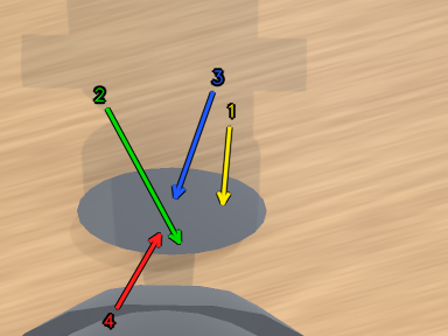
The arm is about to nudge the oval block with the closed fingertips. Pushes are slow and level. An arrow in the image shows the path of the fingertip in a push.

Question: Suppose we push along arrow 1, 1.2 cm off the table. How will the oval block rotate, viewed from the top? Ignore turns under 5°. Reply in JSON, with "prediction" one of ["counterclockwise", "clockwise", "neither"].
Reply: {"prediction": "clockwise"}

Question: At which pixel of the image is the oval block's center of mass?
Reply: (171, 212)

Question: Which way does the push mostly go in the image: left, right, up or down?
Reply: down

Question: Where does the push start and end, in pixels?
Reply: From (229, 127) to (222, 203)
